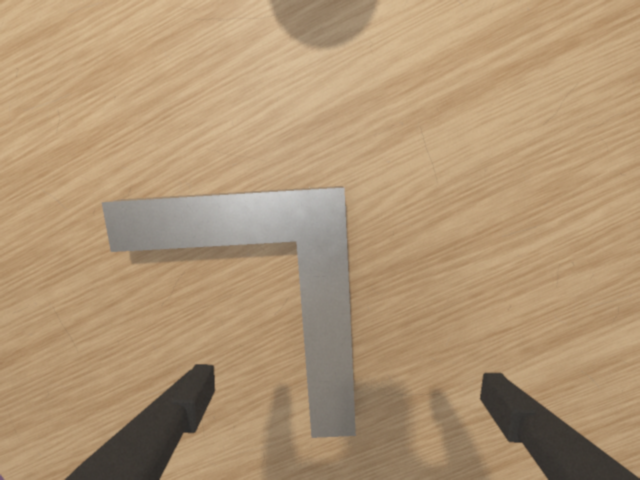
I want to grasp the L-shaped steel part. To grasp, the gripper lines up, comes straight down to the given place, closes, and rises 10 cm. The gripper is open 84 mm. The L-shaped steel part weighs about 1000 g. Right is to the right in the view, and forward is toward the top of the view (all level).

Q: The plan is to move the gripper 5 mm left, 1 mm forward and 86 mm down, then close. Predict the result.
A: The fingers miss it, and close on air.

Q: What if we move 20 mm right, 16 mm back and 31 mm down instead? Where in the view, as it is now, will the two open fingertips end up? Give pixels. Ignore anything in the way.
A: [289, 370] and [493, 375]

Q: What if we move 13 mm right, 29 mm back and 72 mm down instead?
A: [283, 348] and [441, 353]
